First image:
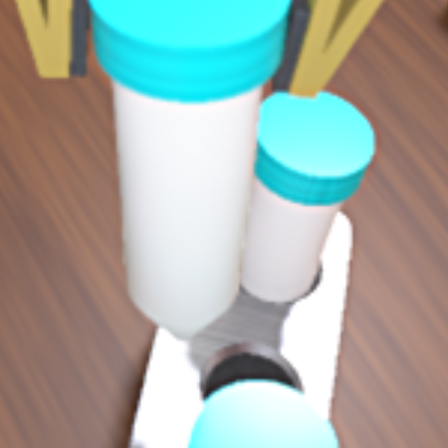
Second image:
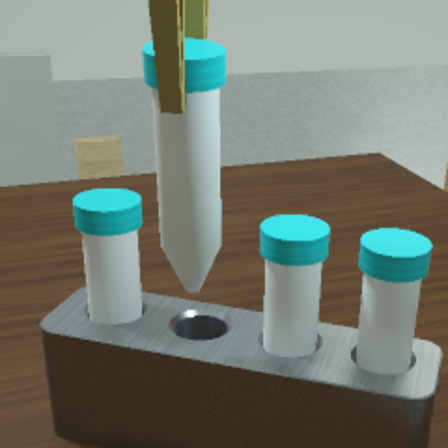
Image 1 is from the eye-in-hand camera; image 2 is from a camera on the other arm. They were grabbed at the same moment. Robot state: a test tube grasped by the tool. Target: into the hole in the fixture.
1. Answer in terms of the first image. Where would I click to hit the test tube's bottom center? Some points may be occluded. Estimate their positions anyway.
(181, 330)
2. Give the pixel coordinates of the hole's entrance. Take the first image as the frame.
(252, 390)
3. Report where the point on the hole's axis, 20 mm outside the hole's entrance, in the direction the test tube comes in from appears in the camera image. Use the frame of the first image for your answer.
(266, 350)
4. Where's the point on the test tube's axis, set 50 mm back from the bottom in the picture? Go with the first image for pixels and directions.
(185, 184)
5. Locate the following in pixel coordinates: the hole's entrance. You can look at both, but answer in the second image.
(201, 324)
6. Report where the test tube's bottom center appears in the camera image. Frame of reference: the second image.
(192, 289)
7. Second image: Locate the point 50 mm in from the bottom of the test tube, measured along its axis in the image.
(188, 172)
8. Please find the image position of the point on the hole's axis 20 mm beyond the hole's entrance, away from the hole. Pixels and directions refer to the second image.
(200, 283)
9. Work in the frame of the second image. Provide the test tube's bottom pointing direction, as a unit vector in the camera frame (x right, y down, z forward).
[-0.06, 0.84, 0.53]
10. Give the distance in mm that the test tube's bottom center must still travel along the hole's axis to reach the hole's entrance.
27.8 mm
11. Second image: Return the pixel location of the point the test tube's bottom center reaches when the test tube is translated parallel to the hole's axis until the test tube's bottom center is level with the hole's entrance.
(194, 348)
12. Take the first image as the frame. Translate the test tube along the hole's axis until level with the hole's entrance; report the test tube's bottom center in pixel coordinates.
(170, 388)
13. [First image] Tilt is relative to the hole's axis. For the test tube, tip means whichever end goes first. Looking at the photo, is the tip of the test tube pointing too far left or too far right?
It's pointing too far right.
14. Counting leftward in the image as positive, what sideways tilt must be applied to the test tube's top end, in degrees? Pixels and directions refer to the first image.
-4.1°
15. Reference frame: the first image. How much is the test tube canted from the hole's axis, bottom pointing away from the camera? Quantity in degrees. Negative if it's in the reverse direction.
1.2
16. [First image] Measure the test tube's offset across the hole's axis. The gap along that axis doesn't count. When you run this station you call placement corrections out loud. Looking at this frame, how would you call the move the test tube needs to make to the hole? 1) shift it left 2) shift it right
2
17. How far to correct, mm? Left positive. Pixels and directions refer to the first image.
-19.8 mm
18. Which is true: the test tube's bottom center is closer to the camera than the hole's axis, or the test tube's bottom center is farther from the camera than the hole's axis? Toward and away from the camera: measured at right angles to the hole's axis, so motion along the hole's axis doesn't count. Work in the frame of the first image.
closer
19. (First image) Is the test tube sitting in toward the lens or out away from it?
in
